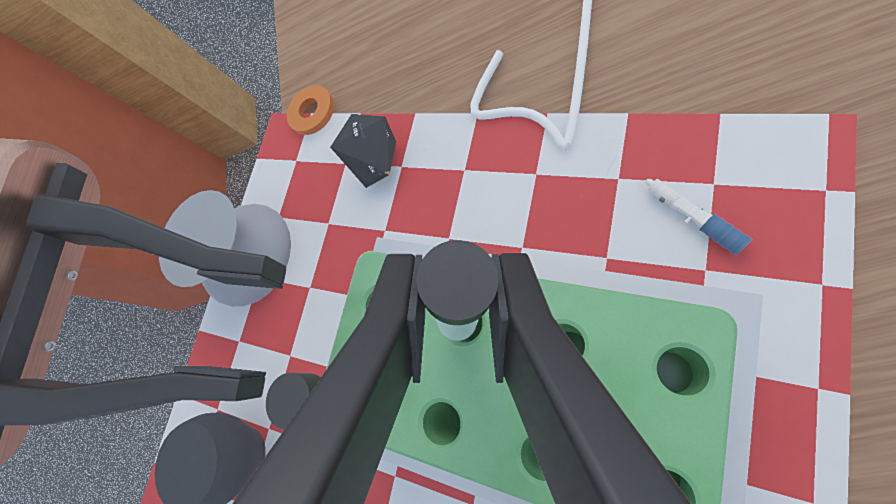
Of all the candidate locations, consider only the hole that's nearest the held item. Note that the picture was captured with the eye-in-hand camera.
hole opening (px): [462, 322]
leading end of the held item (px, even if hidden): [457, 321]
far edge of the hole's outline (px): [445, 316]
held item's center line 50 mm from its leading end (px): [457, 302]
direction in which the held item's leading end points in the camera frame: [0.02, 0.28, 0.96]
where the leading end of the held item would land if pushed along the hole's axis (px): [463, 323]

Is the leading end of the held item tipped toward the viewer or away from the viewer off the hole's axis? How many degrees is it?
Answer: away, 18 deg

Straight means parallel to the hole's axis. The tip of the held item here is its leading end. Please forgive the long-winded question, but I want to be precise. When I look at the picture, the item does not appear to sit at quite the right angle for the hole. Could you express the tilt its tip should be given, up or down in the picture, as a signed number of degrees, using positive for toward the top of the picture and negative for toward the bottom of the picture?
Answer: +7°

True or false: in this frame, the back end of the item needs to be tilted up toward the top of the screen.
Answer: False

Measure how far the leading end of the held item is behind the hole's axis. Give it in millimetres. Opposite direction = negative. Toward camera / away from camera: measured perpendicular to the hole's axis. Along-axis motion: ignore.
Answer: -0.2
